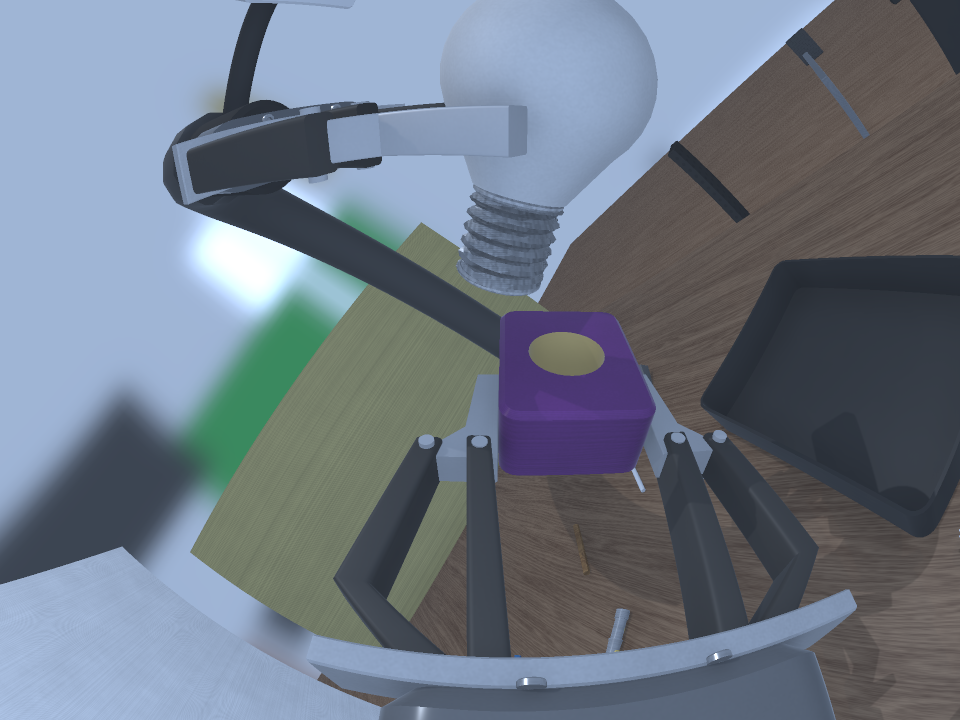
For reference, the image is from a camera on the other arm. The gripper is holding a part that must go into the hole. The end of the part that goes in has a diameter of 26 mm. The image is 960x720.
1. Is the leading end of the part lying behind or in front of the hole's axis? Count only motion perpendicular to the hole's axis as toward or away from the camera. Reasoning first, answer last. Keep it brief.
Leading end at [498, 276], hole at [566, 352]
Gap along the axis ≈ 29.6 mm
Pushed straight in, it lands at [499, 359]
Its miss has a component of 10.9 px toward the viewer
Scale that way ≈ 1.7 px/mm
Offset = 10.9 / 1.7 = 6.4 mm
=> in front
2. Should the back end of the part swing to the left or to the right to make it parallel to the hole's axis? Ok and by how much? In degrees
left, 13 deg
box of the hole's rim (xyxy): [528, 332, 604, 375]
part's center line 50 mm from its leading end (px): [541, 106]
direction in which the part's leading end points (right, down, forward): [-0.20, 0.79, 0.58]
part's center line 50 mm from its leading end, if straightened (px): [494, 100]
